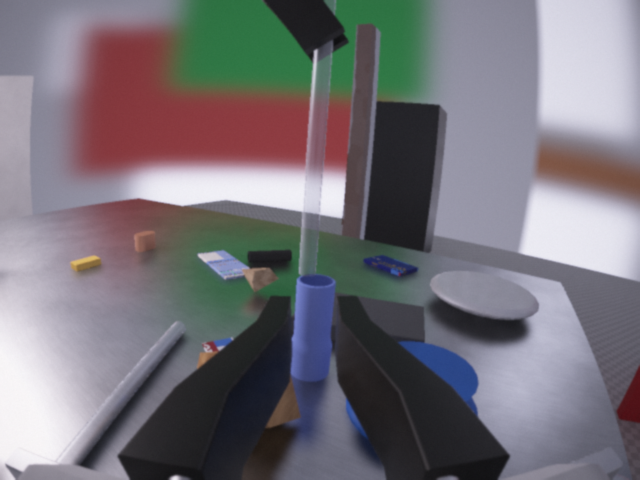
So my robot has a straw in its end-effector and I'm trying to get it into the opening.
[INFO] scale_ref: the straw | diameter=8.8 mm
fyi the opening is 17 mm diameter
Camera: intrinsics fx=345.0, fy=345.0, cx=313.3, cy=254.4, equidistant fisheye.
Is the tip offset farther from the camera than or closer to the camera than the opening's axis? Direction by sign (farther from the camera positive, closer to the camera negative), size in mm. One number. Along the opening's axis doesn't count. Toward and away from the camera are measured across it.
7
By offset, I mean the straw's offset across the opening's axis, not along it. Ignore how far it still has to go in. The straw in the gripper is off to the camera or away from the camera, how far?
Away from the camera, 7 mm.
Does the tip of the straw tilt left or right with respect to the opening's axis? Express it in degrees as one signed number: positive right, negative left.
0.0
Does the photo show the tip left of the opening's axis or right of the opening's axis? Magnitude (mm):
5 mm left
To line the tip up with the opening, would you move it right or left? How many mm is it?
5 mm right
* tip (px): (307,273)
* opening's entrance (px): (316,280)
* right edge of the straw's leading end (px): (315,274)
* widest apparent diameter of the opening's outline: 33 px
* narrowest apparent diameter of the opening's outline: 12 px
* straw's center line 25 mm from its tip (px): (310,227)
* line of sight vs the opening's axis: 69.3°
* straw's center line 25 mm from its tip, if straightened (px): (310,227)
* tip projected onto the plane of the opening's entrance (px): (307,274)
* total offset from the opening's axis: 9 mm
